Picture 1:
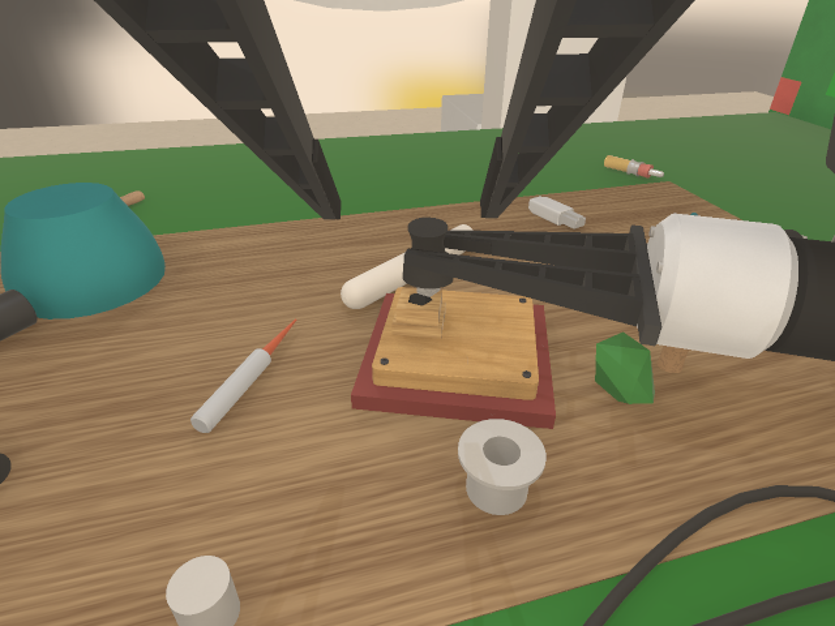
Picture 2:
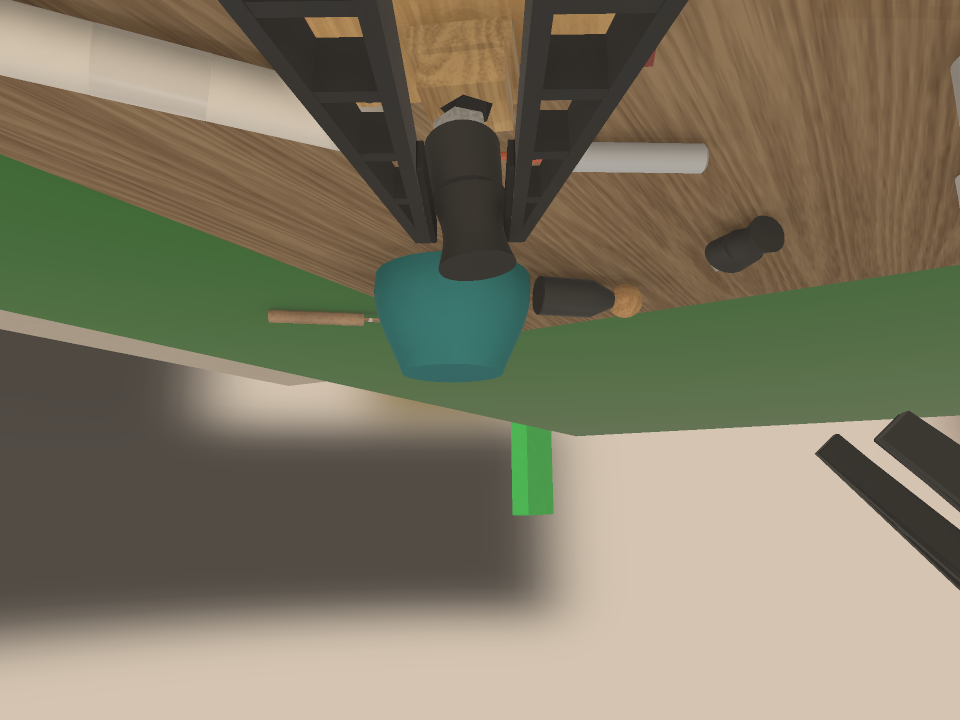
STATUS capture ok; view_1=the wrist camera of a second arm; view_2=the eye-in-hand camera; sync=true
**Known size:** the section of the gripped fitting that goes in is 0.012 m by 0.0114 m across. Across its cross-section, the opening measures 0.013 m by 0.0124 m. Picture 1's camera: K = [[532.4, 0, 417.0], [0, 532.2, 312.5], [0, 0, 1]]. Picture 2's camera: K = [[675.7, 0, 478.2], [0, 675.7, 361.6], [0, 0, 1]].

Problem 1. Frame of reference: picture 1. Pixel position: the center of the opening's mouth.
(419, 298)
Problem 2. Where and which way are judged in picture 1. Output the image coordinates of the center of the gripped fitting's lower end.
(427, 289)
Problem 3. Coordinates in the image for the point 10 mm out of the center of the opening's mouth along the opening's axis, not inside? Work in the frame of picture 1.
(420, 282)
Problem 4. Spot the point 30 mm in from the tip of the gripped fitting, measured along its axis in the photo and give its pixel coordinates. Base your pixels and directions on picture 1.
(427, 239)
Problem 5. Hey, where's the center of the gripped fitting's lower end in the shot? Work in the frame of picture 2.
(458, 120)
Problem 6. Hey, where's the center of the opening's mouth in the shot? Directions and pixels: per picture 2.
(467, 110)
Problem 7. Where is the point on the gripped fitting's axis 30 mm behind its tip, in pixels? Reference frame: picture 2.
(474, 237)
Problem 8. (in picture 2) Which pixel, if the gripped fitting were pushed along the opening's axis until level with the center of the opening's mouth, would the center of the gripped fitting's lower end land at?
(458, 102)
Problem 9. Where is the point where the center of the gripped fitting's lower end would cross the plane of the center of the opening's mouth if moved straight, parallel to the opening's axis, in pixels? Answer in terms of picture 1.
(427, 297)
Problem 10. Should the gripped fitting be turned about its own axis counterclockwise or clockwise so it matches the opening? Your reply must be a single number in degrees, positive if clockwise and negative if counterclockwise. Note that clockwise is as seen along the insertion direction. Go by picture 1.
-1
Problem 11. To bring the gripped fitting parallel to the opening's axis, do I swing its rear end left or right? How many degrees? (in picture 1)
right, 1 degree
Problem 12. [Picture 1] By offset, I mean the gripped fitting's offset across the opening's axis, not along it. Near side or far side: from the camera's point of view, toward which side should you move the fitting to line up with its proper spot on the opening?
Near side
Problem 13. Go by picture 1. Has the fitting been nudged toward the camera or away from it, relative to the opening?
Away from it
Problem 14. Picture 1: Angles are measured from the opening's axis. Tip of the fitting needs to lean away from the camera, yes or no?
No
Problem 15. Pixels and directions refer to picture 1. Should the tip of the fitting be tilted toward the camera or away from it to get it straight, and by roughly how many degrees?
Toward the camera, 7°
